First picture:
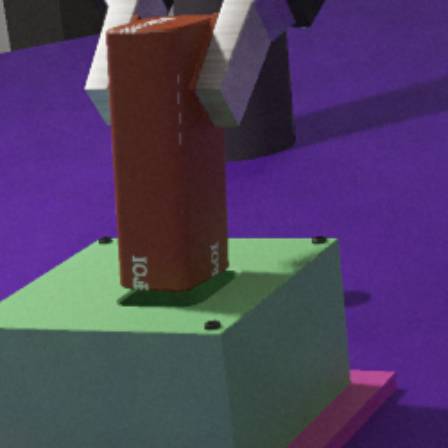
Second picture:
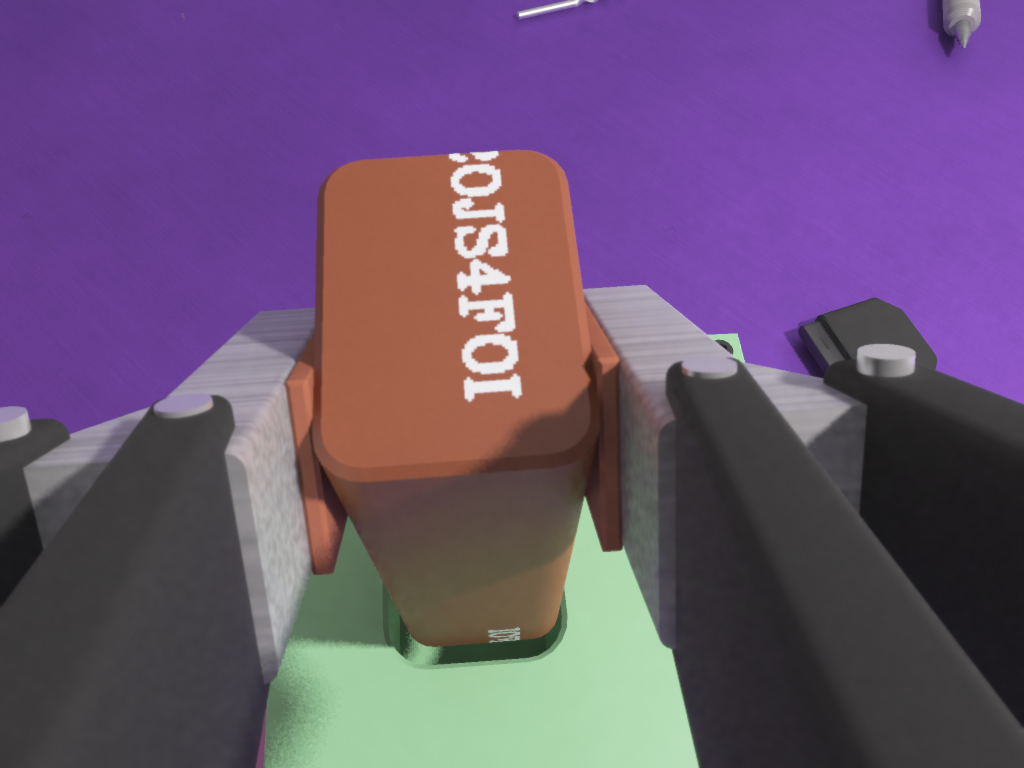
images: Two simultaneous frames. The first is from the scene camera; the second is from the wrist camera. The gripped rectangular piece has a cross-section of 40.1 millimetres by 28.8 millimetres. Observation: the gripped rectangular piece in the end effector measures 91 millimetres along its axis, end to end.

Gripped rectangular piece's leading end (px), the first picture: (175, 277)
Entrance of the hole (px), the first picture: (179, 286)
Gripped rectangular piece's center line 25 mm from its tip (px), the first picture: (172, 210)
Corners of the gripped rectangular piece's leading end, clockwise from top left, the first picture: (119, 288), (165, 263), (230, 267), (185, 292)
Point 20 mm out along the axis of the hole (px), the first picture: (172, 233)
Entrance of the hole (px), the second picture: (471, 547)
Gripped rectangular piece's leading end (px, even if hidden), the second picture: (477, 540)
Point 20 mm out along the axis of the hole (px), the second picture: (471, 507)
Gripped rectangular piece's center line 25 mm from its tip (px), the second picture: (472, 498)
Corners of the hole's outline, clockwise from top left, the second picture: (386, 451), (542, 443), (566, 653), (388, 667)
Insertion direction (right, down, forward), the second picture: [-0.04, 0.52, 0.86]
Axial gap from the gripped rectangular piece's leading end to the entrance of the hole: 3.3 mm
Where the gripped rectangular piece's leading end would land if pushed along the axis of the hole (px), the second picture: (477, 545)
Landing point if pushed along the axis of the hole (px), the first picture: (176, 286)
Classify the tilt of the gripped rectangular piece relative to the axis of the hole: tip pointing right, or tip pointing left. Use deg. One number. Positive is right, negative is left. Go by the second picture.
2
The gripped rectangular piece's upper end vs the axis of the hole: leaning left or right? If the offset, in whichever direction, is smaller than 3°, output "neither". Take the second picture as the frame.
neither
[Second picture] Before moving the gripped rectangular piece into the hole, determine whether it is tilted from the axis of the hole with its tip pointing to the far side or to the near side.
Far side
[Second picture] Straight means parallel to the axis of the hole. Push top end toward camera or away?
away
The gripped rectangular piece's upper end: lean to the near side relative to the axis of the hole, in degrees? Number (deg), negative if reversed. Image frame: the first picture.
-3
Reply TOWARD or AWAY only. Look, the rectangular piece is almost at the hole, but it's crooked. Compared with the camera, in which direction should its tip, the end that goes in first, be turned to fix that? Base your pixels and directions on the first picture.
AWAY
